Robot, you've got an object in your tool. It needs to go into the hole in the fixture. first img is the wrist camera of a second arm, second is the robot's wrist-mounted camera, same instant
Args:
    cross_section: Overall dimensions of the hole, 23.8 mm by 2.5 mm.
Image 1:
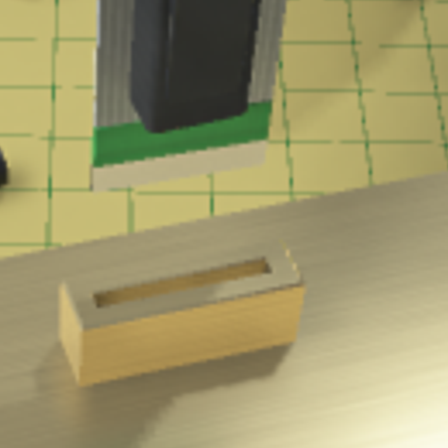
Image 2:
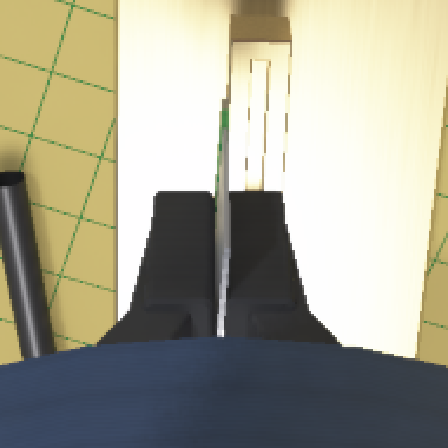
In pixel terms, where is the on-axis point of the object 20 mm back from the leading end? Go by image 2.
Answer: (219, 241)
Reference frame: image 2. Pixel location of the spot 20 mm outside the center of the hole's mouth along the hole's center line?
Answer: (261, 196)
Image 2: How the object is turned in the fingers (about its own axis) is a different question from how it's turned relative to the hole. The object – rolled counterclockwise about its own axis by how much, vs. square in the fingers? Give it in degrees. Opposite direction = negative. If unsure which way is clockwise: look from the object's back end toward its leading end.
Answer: -4
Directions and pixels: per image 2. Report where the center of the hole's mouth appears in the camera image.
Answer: (256, 134)
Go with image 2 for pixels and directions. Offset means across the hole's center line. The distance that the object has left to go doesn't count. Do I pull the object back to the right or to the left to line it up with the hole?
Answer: right
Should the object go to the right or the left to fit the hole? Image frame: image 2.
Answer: It should go to the right.
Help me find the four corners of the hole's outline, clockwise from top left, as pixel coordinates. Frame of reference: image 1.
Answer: (93, 292), (266, 258), (272, 270), (98, 305)
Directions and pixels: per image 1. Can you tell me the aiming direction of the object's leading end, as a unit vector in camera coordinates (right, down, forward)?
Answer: [0.00, 0.58, 0.82]
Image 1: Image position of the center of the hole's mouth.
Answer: (183, 281)
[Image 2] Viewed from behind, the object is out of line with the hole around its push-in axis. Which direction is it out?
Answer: Clockwise
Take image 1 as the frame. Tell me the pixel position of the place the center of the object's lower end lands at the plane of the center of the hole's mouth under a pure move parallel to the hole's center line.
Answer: (170, 251)
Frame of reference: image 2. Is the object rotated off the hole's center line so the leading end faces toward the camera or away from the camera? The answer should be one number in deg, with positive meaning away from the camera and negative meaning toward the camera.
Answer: 0
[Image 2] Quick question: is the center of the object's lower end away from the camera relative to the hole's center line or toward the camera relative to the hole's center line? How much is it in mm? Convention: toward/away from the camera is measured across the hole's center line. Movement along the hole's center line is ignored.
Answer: toward, 0.6 mm
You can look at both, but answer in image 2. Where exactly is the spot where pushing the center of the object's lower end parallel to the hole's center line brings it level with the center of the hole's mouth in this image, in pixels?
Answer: (219, 132)
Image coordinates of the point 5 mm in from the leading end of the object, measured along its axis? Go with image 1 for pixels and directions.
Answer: (180, 144)
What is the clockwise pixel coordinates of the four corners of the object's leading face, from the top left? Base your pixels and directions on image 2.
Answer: (220, 98), (228, 98), (217, 239), (210, 239)
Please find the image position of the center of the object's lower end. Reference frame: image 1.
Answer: (177, 175)
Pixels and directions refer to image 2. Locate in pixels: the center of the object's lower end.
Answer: (219, 170)
